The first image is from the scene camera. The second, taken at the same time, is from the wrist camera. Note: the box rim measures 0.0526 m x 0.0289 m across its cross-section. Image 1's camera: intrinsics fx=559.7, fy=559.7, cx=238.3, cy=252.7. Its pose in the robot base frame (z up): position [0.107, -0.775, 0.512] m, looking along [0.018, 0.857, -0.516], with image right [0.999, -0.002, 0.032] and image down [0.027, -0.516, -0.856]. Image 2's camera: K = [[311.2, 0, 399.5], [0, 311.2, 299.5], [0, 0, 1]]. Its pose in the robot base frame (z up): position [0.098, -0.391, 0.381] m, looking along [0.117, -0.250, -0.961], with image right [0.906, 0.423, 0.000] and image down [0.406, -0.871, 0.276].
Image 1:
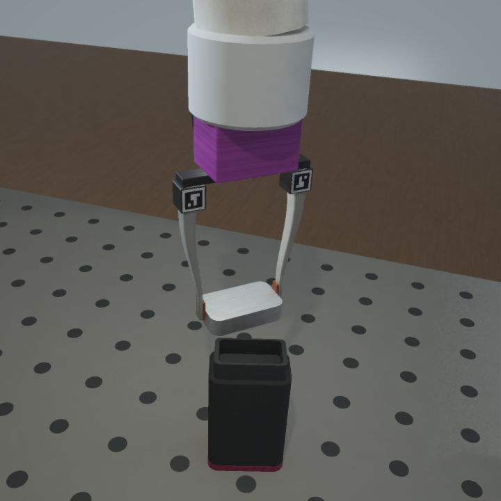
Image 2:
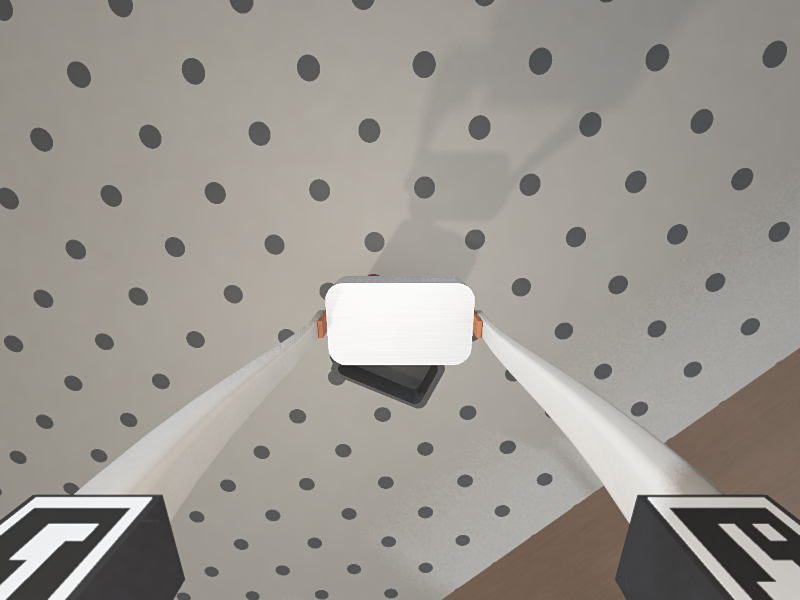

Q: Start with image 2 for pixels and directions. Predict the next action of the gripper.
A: Twist the held box lid 25° clockwise, as seen from its rear end. Move the held box lid 4.4 mm left and 32.2 mm away from the camera. Then slide it straight on.

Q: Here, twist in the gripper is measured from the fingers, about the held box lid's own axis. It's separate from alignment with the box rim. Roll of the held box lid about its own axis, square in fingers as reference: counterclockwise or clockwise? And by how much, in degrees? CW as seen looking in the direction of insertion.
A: 0°

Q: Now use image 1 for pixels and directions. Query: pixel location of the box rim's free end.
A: (250, 351)

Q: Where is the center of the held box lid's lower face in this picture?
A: (239, 315)

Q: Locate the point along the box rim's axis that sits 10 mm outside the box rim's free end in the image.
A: (251, 340)

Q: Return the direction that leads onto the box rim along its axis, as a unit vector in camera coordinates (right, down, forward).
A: [-0.03, 0.86, 0.52]

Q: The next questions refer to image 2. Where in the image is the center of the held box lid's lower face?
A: (399, 314)

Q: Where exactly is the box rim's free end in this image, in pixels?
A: (388, 369)

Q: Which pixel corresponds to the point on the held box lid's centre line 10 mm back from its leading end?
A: (399, 322)

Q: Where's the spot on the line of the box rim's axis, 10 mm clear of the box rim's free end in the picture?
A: (387, 379)

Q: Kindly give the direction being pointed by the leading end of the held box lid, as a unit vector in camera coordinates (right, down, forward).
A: [0.00, -0.28, 0.96]

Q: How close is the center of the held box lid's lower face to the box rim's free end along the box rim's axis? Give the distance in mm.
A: 8.5 mm

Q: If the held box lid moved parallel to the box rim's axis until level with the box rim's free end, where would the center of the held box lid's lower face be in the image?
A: (399, 308)

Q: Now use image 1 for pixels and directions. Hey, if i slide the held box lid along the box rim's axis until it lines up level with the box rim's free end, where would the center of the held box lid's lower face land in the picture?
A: (239, 324)
